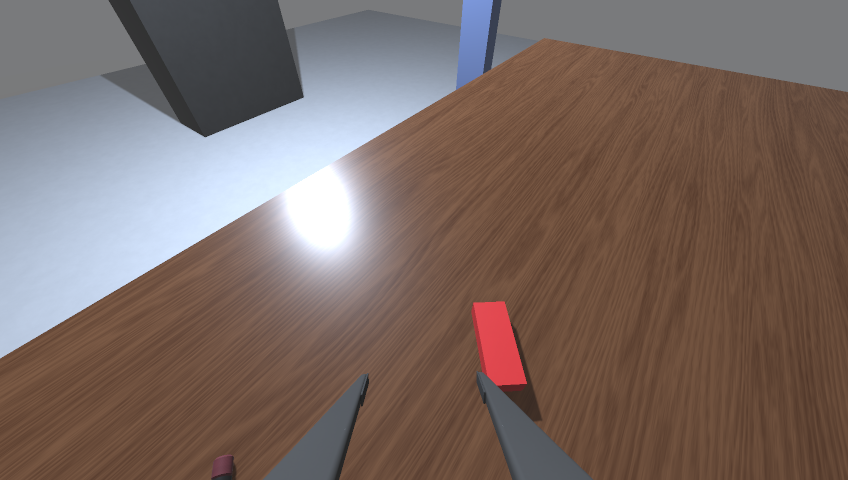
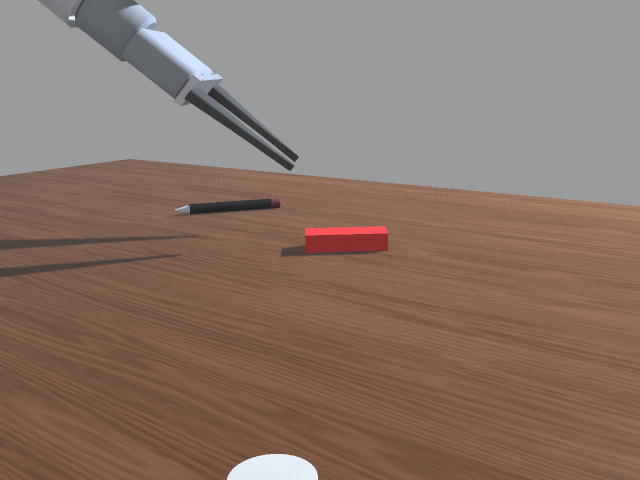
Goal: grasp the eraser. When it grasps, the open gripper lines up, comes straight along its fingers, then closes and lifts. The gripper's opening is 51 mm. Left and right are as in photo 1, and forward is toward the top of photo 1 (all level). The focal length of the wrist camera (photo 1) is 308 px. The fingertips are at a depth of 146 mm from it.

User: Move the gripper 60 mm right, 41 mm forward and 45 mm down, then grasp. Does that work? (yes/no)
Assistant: yes
